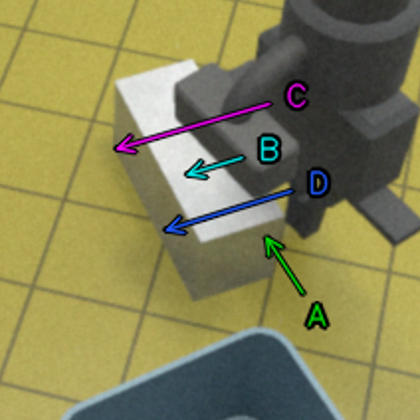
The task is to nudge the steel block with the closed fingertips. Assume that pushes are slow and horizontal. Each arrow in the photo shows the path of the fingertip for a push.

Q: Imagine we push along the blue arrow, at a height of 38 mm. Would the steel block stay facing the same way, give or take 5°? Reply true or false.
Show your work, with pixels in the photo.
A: The push goes from (291, 190) to (166, 229).
In the photo, it goes mostly left.
The center of mass is at (192, 178). Projected to the push's height, it's at (194, 164).
The push's line passes below the center of mass.
Pushing left, below the center of mass, turns it clockwise.
Answer: false
